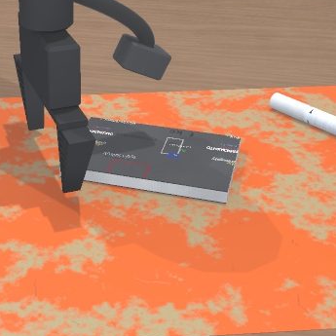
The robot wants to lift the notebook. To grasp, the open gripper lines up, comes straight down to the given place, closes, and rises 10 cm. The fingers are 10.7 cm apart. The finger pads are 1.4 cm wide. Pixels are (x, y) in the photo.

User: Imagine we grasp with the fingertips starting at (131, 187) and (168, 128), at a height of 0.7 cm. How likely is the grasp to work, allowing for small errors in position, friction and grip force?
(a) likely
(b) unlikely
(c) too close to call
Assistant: a
